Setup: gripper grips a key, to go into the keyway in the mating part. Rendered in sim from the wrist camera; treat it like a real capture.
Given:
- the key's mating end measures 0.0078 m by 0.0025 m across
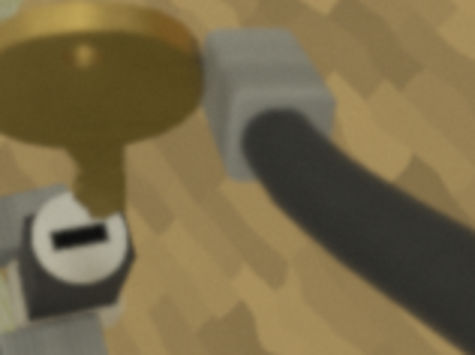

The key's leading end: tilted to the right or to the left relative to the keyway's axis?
Right

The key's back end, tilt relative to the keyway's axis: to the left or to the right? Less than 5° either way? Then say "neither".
Left

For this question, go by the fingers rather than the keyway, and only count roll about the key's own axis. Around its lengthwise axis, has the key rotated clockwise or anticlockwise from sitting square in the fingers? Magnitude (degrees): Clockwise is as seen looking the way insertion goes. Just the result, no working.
0.1° clockwise

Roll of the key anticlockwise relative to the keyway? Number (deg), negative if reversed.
-11.4

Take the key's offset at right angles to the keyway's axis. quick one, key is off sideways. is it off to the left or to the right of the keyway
to the right

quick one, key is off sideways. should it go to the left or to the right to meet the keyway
to the left

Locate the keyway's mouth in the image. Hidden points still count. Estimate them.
(79, 236)

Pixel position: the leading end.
(98, 211)

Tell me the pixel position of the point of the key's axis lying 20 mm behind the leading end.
(91, 144)

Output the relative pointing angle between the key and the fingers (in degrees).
56.0

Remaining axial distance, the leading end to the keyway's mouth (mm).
9.4 mm

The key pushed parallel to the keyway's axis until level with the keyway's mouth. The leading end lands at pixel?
(91, 234)

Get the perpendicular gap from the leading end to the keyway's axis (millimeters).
1.8
